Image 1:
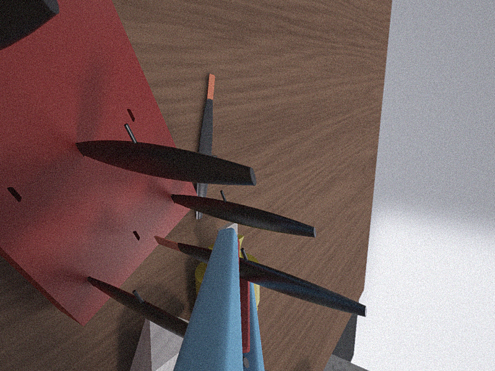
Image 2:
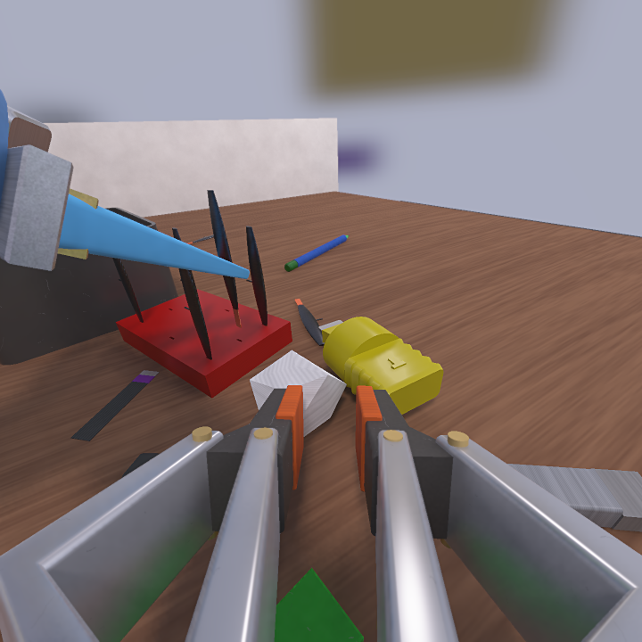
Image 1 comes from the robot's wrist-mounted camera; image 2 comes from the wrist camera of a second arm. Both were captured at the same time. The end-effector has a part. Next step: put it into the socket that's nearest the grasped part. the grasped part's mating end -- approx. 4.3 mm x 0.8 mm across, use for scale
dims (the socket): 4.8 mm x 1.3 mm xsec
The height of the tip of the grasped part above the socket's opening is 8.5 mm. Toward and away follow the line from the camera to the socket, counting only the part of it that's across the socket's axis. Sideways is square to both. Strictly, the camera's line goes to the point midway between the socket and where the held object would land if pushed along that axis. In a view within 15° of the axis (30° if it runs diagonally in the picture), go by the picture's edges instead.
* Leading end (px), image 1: [156, 239]
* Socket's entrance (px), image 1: [136, 235]
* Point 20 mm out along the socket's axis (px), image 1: [176, 249]
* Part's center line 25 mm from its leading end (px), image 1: [210, 257]
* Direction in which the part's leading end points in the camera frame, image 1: [-0.83, -0.15, 0.53]
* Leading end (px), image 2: [239, 326]
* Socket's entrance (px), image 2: [239, 340]
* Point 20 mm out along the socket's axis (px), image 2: [232, 310]
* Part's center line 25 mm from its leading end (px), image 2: [230, 286]
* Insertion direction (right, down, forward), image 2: [0.05, 0.86, 0.51]
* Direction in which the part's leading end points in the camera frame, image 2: [0.05, 0.86, 0.51]
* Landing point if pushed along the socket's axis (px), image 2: [242, 339]
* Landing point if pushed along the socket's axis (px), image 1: [140, 233]
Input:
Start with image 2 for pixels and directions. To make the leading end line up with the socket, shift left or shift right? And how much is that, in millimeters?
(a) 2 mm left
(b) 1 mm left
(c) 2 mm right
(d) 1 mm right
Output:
a
